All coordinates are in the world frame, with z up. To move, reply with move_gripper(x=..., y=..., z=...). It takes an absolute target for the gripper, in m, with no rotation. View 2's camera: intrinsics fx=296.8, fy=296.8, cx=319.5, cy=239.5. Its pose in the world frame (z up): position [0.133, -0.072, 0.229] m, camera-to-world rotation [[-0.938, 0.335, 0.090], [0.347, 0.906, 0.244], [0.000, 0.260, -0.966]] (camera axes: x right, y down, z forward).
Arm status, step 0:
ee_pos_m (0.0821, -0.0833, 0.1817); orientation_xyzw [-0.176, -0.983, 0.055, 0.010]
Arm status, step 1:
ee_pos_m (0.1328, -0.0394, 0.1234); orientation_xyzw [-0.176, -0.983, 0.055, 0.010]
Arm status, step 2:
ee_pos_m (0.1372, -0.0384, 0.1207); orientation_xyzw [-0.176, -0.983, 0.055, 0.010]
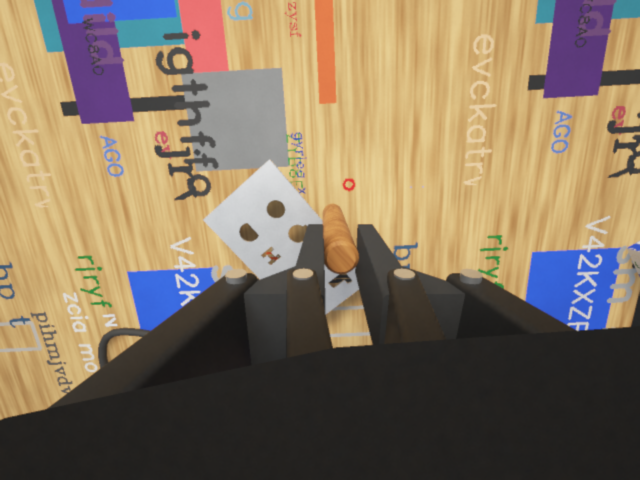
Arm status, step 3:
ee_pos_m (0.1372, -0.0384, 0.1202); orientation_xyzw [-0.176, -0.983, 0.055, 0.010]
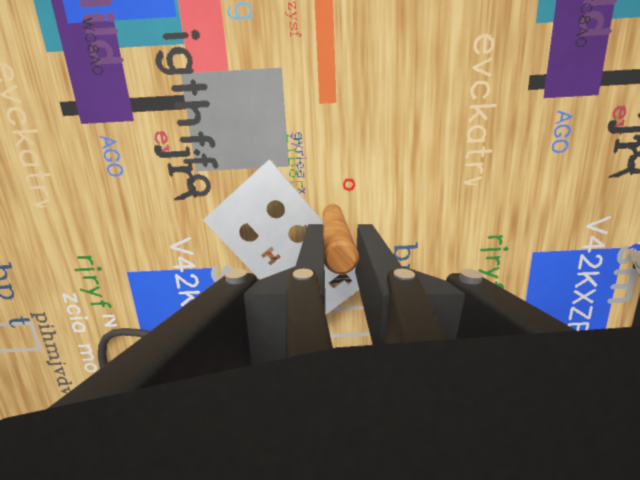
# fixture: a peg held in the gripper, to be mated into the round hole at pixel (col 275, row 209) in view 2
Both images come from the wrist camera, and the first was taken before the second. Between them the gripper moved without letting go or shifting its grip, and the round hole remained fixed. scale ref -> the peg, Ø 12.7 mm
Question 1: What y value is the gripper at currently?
-0.0384
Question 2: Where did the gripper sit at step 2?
(0.1372, -0.0384, 0.1207)
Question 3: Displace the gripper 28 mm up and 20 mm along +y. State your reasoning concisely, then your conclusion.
Now at (0.1372, -0.0384, 0.1202)
Move by (0.0000, 0.0200, 0.0280)
x: 0.1372 + 0.0000 = 0.1372
y: -0.0384 + 0.0200 = -0.0184
z: 0.1202 + 0.0280 = 0.1482
=> move_gripper(x=0.1372, y=-0.0184, z=0.1482)
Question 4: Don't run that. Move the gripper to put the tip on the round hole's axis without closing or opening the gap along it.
move_gripper(x=0.1728, y=-0.0521, z=0.1202)
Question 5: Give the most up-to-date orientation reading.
[-0.176, -0.983, 0.055, 0.010]
